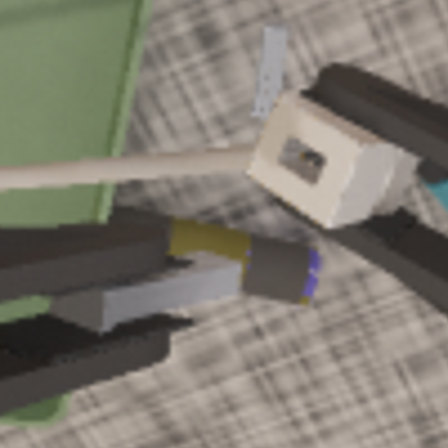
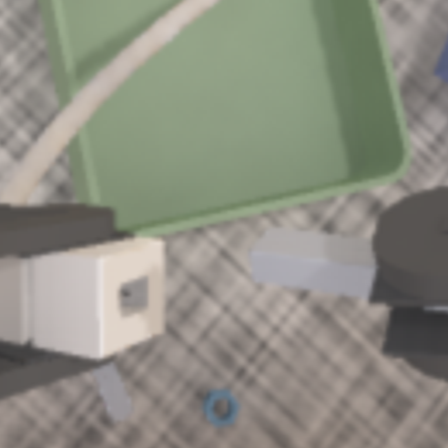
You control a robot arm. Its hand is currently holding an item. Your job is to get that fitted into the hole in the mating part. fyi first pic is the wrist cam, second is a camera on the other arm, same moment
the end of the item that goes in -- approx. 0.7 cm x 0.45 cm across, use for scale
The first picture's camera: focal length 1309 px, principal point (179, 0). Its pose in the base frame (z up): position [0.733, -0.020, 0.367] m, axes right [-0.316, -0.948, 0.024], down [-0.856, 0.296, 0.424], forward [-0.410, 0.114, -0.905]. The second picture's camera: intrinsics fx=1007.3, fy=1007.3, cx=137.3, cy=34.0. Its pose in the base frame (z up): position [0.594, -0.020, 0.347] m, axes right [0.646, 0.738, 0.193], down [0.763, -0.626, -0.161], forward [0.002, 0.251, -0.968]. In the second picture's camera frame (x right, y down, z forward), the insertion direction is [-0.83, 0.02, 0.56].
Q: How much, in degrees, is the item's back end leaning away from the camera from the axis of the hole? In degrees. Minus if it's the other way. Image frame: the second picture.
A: 2
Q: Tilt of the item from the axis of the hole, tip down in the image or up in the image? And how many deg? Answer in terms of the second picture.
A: up, 1°
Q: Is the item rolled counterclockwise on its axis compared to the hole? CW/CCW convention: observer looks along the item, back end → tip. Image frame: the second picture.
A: yes
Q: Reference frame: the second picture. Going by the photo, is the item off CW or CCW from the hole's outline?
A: It's off 18° CCW.
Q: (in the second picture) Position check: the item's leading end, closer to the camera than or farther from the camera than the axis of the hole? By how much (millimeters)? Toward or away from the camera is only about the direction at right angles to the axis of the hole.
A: closer, 10.2 mm
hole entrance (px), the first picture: (301, 160)
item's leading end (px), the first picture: (220, 272)
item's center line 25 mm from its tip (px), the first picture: (99, 298)
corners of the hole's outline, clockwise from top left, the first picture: (288, 133), (327, 158), (314, 188), (276, 162)
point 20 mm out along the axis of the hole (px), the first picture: (226, 173)
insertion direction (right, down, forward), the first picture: [0.61, 0.00, 0.80]
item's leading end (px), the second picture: (260, 253)
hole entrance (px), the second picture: (134, 297)
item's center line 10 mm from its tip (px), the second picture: (334, 263)
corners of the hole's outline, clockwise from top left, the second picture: (119, 284), (148, 274), (149, 309), (119, 320)
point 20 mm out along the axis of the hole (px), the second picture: (254, 315)
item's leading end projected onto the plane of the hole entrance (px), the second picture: (102, 235)
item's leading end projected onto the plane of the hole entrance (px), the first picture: (316, 245)
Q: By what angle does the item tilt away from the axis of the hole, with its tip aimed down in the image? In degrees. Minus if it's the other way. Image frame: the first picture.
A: 2
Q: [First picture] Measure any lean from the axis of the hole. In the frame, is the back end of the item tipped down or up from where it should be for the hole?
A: up
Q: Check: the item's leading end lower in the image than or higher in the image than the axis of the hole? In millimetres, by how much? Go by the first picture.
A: lower, 13.0 mm
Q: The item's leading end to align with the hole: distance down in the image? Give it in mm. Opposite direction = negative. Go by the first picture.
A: -13.0
